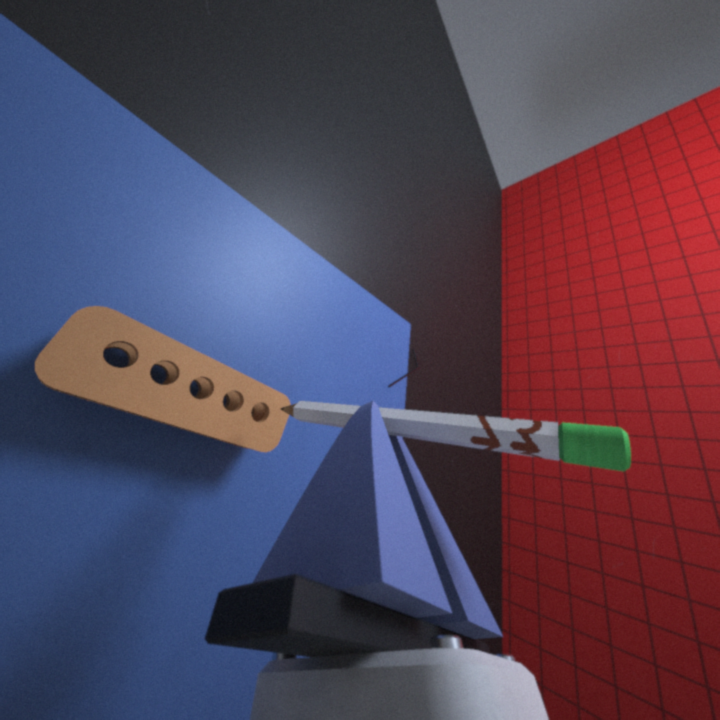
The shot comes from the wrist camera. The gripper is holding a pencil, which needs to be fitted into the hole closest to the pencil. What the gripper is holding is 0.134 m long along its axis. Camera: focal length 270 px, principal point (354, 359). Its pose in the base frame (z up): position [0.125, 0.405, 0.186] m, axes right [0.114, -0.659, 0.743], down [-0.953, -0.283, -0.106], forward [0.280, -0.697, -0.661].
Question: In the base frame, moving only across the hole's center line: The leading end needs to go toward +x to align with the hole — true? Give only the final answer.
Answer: No
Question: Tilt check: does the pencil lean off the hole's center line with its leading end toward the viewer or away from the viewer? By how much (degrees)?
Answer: Toward, 5 degrees
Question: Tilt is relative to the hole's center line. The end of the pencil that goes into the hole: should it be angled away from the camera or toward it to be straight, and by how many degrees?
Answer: Away from the camera, 5°
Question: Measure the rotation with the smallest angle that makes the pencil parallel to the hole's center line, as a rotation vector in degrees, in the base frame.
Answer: [-5, 3, 0]
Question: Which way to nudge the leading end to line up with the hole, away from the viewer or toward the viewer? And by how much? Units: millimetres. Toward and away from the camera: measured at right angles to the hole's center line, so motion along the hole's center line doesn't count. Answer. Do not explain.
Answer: Away, 0.9 mm
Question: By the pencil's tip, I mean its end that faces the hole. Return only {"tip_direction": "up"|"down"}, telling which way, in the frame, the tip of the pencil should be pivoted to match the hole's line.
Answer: {"tip_direction": "down"}
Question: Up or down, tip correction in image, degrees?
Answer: Down 3°
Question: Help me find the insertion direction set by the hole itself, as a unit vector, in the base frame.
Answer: [0.00, 0.00, -1.00]
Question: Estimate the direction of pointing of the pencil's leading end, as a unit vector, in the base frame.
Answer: [0.04, 0.09, -0.99]
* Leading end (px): (281, 408)
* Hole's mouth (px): (260, 412)
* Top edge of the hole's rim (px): (261, 402)
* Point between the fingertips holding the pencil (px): (378, 413)
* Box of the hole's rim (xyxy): [251, 402, 269, 422]
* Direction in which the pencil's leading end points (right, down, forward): [-0.80, 0.04, 0.60]
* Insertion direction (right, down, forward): [-0.74, 0.11, 0.66]
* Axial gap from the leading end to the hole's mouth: 22.8 mm
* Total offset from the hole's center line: 2.5 mm
